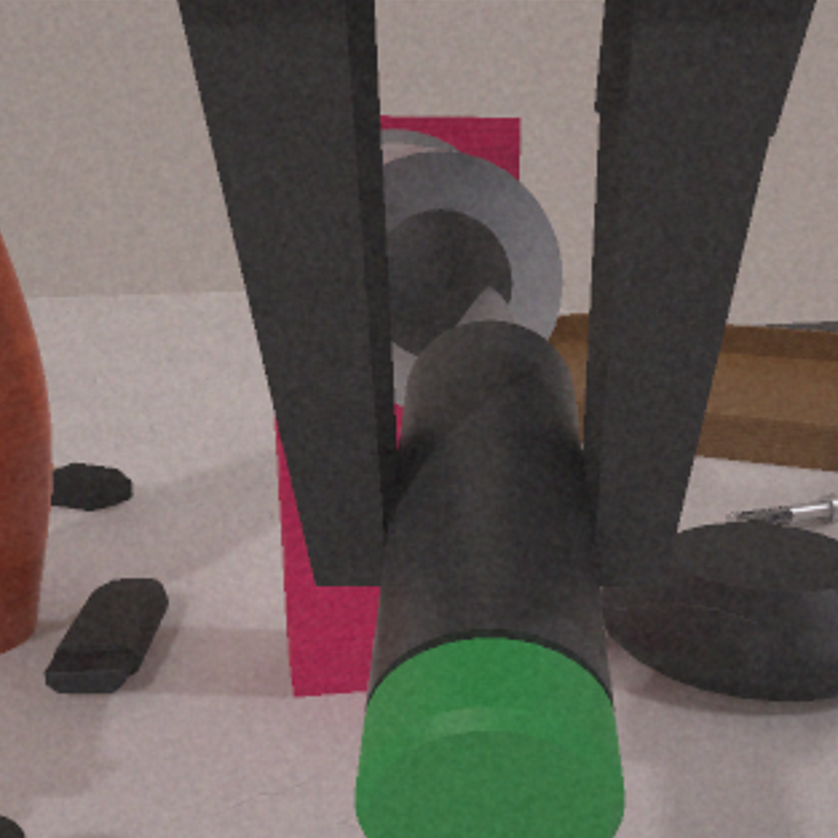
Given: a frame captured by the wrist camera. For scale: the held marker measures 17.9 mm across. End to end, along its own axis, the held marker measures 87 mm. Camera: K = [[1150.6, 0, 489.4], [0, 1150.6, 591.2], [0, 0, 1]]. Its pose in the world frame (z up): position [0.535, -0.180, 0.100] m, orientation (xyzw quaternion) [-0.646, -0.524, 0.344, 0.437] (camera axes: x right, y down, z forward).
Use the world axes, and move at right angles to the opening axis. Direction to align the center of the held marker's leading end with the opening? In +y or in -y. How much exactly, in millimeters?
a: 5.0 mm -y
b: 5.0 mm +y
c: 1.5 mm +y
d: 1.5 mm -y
a
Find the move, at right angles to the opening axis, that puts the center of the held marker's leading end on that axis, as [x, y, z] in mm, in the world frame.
[0.0, -5.0, 0.1]
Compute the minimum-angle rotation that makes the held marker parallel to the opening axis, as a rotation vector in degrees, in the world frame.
[0, -15, 12]
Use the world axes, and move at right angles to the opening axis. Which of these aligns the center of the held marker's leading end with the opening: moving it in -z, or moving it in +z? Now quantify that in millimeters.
0.1 mm +z
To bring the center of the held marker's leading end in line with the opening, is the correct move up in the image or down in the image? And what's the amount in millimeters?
0.1 mm up
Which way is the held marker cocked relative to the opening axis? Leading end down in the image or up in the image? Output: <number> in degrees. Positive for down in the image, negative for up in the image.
-14
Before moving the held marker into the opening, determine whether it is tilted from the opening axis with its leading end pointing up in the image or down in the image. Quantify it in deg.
14° up
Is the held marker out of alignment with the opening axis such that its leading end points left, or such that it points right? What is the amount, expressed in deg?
12° right
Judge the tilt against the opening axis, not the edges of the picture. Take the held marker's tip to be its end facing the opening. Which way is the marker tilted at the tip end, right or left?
Right
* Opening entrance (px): (441, 286)
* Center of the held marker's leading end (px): (489, 293)
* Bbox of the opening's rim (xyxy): [368, 210, 511, 359]
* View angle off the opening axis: 13°
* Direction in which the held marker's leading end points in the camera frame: [0.00, -0.60, 0.80]
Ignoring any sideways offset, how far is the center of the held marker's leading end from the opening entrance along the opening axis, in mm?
Unclear when looking along the axis: about 3 to 19 mm. A side view would settle it.
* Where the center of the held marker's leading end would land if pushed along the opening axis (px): (478, 286)
